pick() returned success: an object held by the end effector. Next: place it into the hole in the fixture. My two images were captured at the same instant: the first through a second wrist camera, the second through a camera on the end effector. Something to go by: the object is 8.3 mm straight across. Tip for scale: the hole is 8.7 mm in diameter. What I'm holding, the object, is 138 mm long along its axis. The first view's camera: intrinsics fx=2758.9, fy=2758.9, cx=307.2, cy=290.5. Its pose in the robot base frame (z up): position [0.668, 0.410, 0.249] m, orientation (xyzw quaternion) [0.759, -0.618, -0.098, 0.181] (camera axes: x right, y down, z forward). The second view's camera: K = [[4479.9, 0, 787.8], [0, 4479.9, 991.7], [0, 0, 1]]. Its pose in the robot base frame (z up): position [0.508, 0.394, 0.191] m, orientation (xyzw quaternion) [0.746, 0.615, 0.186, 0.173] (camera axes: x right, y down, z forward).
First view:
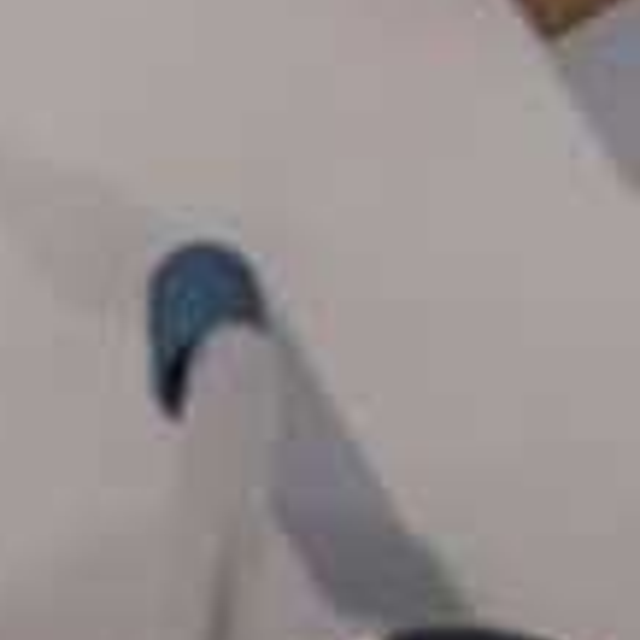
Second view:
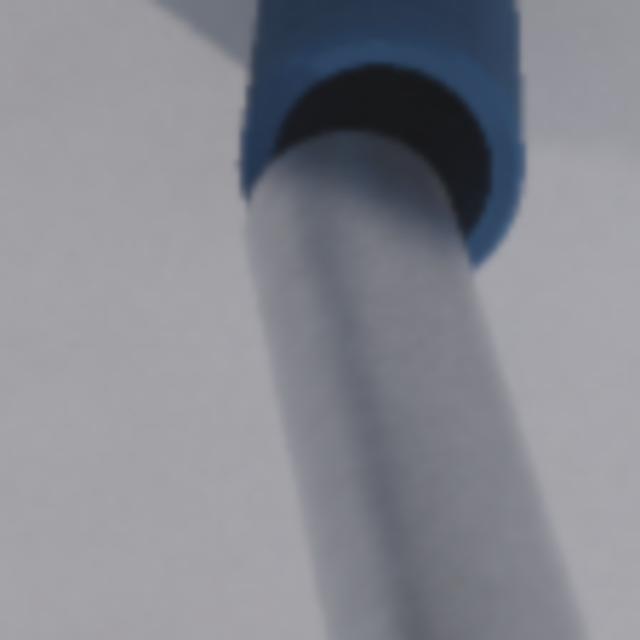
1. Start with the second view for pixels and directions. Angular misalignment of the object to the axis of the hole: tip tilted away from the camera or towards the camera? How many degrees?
towards, 0.9 degrees
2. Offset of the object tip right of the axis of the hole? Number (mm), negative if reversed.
-1.2
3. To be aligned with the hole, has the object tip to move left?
no
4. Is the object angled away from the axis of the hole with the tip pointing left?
yes
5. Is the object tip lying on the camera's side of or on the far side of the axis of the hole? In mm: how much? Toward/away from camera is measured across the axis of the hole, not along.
far side, 2.4 mm
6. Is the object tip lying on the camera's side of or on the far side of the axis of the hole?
far side
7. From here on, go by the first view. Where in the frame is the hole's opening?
(211, 381)
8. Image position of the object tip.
(235, 367)
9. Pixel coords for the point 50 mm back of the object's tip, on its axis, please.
(204, 608)
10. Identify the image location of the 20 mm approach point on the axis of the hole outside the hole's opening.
(221, 480)
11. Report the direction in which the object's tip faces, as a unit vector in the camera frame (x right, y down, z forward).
[0.02, -0.33, 0.94]
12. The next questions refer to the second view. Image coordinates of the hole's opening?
(381, 170)
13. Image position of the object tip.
(349, 232)
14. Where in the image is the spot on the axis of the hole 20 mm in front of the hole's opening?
(373, 354)
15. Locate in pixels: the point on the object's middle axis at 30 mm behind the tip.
(433, 550)
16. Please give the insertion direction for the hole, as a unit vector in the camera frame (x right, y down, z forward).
[-0.06, -0.49, 0.87]
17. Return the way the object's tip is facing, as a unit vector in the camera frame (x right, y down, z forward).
[-0.18, -0.50, 0.85]
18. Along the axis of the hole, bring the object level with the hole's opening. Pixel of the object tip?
(349, 226)
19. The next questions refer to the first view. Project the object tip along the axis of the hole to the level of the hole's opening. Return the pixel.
(235, 364)
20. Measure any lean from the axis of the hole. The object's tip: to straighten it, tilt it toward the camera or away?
Toward, by 4.4°.
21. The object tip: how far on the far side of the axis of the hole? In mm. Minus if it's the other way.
-1.4
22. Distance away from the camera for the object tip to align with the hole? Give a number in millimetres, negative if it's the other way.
1.4
